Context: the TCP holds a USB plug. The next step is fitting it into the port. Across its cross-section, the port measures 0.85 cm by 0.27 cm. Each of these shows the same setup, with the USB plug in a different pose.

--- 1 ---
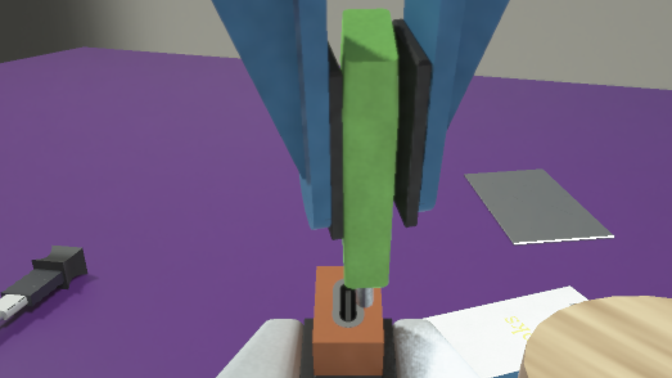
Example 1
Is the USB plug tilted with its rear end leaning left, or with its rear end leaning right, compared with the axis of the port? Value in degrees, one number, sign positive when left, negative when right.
0.1
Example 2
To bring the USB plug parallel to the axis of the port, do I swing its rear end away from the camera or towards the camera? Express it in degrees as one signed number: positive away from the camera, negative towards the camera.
3.8
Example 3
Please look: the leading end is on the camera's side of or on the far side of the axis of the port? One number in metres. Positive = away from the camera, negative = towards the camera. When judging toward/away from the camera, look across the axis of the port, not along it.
-0.0035
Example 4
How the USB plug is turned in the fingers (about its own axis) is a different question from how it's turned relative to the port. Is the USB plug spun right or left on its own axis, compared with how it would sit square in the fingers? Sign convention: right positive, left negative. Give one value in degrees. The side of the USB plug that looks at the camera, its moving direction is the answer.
-11.6
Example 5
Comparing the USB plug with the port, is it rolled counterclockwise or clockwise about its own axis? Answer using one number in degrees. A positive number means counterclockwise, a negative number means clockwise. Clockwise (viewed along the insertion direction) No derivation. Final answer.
1.8

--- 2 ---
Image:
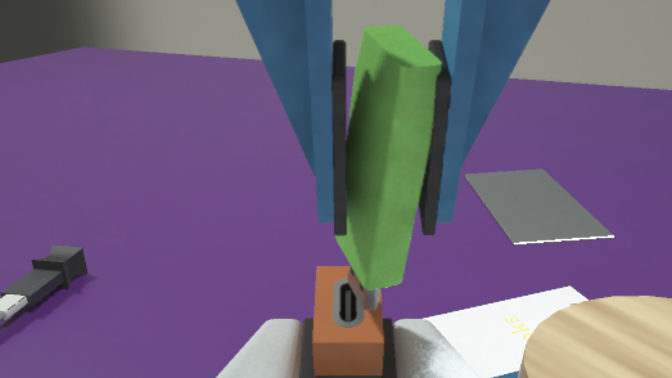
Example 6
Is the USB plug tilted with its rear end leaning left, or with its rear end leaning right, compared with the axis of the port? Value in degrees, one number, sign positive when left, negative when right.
-5.9
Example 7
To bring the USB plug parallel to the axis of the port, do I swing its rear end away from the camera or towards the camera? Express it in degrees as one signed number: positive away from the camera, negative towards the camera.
-2.0
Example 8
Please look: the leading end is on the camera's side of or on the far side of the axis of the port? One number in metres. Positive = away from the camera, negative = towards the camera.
-0.0004
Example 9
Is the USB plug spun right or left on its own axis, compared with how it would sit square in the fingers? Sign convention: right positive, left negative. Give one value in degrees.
21.7
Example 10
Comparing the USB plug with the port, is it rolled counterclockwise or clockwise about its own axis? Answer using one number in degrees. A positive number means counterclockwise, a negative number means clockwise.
21.9

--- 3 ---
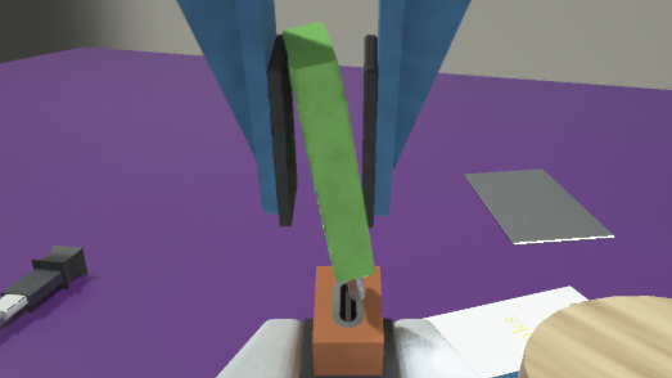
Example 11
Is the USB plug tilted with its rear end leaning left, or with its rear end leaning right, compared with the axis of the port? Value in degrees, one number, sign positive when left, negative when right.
8.2
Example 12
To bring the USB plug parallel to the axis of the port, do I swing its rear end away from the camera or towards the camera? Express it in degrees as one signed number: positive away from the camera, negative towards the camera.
0.5
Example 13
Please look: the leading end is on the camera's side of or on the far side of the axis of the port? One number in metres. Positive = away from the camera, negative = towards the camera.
0.0020
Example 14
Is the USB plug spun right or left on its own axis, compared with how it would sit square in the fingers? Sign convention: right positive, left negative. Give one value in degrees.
11.9
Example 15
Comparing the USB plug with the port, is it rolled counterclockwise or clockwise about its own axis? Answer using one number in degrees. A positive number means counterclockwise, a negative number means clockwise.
10.2

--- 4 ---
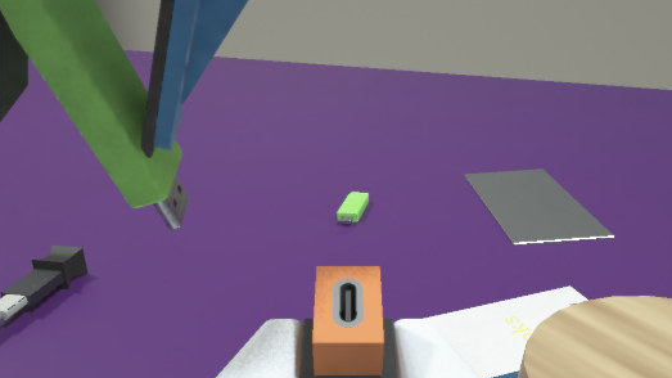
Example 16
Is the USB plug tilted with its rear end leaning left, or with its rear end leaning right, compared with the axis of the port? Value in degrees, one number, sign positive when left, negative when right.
18.1
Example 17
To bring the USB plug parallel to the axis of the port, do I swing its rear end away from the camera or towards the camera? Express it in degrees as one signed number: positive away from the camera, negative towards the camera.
-3.6
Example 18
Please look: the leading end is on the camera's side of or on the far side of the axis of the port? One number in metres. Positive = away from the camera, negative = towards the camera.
0.0132
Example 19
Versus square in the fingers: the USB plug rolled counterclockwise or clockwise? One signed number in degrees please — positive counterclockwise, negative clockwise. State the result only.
-0.4
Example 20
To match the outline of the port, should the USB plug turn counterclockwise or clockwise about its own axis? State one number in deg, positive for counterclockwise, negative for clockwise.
-0.5

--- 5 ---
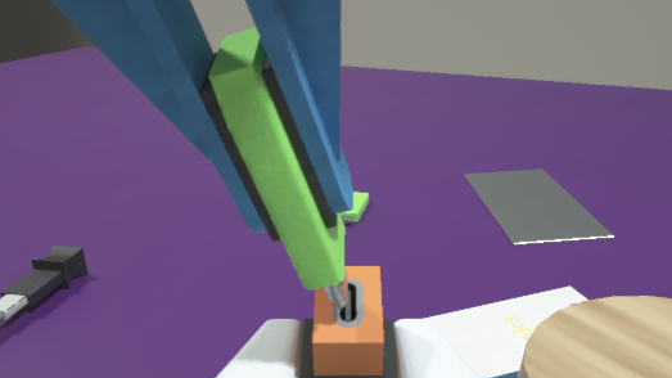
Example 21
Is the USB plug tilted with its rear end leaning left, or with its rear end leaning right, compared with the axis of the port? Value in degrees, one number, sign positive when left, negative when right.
17.0
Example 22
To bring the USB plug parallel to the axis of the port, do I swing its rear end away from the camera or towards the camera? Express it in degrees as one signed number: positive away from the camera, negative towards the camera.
-1.9
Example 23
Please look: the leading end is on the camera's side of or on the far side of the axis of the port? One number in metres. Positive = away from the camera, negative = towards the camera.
-0.0010
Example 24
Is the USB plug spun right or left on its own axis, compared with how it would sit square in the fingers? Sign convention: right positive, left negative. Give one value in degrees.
0.0
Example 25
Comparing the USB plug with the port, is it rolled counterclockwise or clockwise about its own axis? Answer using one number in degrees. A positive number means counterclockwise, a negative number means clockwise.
0.0

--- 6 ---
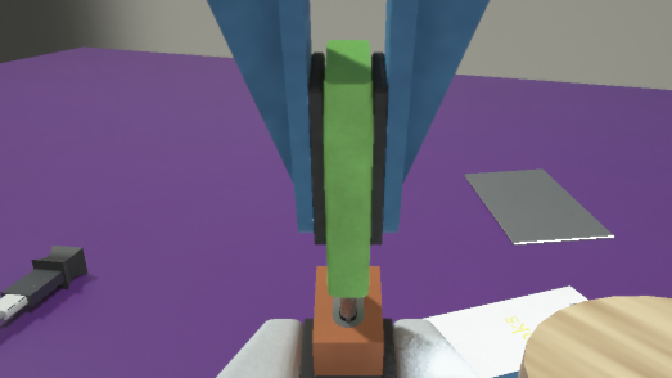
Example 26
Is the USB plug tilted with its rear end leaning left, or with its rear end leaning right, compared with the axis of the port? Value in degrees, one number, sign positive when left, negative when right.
0.0
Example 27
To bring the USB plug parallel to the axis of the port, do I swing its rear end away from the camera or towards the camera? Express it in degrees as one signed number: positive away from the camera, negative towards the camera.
0.0
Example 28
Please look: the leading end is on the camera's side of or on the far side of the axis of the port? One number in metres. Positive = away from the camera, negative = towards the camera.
0.0000
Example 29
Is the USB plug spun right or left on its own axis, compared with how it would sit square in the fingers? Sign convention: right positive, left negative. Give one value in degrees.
0.0
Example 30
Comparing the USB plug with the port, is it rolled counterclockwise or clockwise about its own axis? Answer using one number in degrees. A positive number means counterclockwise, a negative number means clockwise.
0.0

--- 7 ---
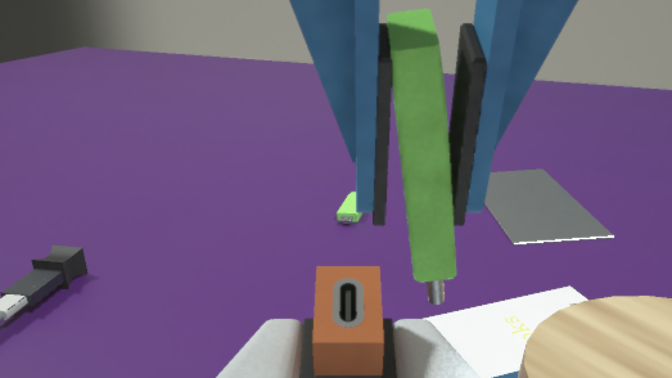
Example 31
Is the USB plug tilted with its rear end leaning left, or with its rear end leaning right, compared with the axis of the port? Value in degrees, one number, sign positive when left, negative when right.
8.2
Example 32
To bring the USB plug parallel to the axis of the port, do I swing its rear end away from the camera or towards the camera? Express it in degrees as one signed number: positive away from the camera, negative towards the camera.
-1.7
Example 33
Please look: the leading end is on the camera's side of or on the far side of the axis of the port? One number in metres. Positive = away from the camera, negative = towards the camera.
-0.0003
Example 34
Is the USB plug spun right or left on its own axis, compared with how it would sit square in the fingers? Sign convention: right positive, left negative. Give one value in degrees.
-0.2
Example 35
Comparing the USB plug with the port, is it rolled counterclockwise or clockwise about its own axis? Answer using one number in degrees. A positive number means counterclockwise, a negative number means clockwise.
0.0
